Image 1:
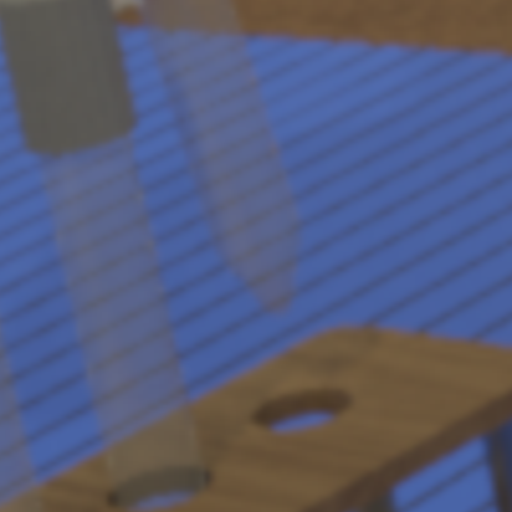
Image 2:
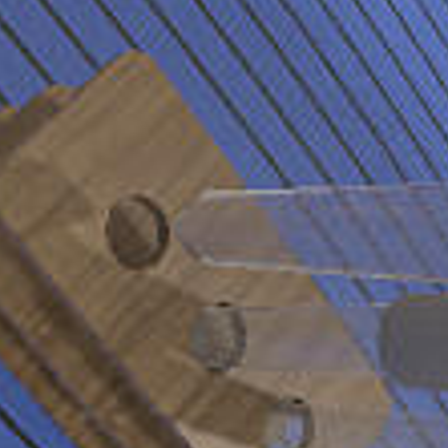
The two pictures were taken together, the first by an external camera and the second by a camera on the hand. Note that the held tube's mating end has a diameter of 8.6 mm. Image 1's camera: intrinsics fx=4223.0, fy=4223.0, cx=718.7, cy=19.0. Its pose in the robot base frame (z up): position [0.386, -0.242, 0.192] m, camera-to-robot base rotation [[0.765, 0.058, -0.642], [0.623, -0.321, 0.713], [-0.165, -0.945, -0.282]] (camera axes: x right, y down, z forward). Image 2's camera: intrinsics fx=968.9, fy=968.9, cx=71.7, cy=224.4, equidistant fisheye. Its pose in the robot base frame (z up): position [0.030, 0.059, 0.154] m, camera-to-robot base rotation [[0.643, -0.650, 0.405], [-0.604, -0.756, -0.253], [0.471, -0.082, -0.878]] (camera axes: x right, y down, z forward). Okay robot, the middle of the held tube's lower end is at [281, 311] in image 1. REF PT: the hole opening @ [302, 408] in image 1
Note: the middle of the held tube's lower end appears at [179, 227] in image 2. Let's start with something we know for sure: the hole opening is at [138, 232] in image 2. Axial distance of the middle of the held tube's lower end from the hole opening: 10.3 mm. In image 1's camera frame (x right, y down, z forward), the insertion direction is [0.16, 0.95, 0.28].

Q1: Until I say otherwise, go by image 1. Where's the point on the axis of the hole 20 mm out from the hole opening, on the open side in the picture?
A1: [262, 220]

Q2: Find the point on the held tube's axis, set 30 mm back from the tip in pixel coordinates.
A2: [192, 26]

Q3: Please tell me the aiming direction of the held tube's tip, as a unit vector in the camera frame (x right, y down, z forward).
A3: [0.26, 0.94, 0.22]

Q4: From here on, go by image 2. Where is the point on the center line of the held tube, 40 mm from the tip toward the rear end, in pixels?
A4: [398, 232]

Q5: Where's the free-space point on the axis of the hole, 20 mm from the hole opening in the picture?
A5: [227, 220]

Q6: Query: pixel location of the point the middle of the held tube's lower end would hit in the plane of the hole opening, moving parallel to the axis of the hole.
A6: [136, 233]

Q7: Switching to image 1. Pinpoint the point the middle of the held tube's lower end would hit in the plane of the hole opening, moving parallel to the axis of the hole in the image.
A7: [301, 407]

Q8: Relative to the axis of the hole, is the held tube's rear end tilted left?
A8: yes

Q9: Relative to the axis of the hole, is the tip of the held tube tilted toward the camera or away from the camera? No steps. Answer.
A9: toward

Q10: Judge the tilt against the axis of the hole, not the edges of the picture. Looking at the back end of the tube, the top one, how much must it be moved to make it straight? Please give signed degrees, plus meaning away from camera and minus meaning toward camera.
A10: -4°

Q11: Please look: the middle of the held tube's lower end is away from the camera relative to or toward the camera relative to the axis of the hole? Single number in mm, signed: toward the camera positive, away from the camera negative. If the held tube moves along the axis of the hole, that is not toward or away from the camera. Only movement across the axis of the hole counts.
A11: 0

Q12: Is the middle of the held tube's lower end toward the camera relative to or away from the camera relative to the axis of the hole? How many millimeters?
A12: 0 mm
